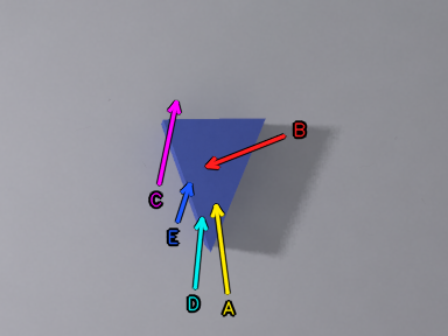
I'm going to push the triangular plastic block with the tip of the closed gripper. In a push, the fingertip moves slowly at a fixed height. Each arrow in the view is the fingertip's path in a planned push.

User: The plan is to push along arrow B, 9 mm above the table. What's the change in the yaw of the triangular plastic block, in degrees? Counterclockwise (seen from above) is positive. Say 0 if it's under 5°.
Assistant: 21
